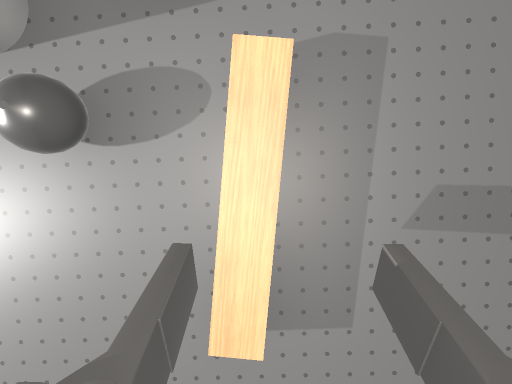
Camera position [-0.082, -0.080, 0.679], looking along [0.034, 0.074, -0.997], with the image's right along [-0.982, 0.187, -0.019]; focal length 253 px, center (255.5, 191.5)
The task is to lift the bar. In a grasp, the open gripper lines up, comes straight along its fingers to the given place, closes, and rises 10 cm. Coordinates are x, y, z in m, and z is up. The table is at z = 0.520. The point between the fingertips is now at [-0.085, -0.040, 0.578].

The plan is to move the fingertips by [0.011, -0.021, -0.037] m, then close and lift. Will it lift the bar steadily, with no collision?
Yes
